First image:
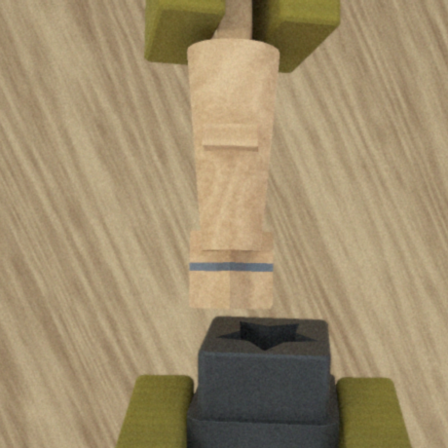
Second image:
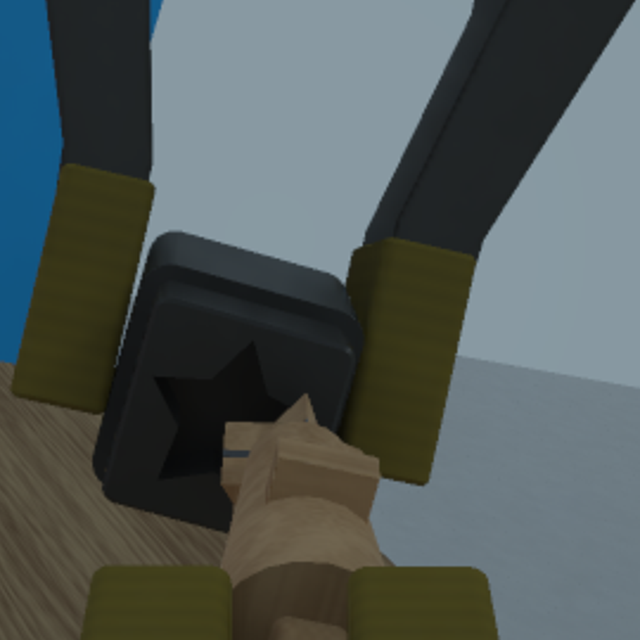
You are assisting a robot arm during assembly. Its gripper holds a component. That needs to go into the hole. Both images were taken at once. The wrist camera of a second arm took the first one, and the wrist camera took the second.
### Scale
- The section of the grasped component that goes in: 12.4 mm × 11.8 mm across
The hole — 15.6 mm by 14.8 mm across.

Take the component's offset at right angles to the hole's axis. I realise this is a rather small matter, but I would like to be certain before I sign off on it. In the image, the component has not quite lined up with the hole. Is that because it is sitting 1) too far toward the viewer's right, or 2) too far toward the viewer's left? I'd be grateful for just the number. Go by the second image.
1
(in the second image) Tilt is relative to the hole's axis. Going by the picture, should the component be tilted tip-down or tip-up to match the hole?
tip-down
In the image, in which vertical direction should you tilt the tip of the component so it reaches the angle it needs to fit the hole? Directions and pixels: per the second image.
Down
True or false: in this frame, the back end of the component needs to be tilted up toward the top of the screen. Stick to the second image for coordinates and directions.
True
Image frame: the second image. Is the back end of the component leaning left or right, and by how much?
Left, 2°
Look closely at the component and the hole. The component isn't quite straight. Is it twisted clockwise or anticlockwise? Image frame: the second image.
anticlockwise
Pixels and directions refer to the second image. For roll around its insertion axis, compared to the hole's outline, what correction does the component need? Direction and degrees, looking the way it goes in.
Clockwise 3°
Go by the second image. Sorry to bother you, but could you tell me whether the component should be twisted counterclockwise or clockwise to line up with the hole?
Clockwise
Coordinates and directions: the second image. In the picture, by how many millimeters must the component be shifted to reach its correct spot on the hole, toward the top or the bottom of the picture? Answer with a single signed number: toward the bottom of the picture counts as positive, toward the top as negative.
-1.7 mm
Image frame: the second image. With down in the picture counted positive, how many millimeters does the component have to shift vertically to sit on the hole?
-1.7 mm
